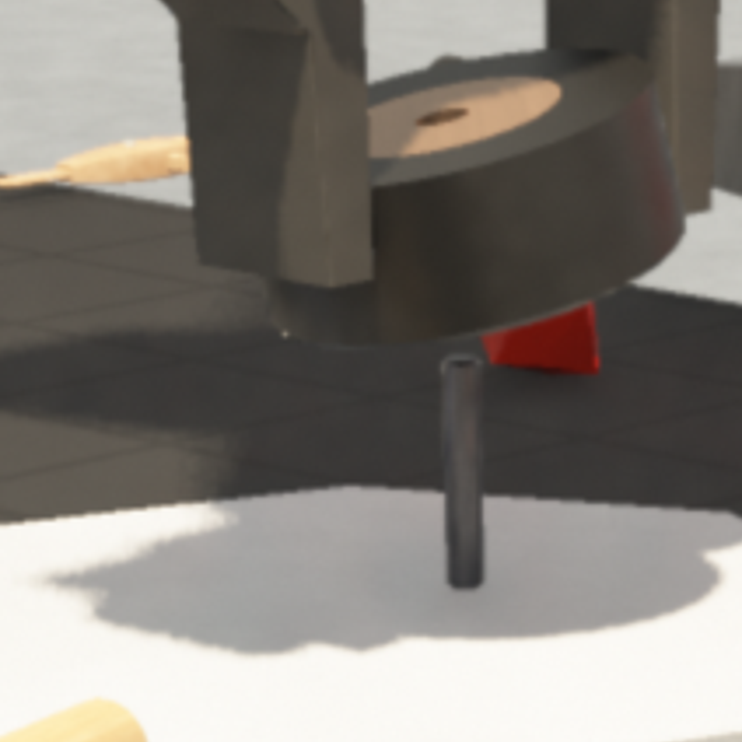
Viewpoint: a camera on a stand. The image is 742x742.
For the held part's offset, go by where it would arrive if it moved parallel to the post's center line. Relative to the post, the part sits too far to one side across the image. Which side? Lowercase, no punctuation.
right
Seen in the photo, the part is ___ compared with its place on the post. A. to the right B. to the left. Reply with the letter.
A
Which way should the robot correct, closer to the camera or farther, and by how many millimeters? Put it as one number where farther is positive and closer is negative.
+16.2 mm
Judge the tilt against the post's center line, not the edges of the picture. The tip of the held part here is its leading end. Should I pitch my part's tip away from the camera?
No.
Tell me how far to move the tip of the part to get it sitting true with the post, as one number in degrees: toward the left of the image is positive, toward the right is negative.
12°
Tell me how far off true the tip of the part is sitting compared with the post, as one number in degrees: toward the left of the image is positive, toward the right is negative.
-12°
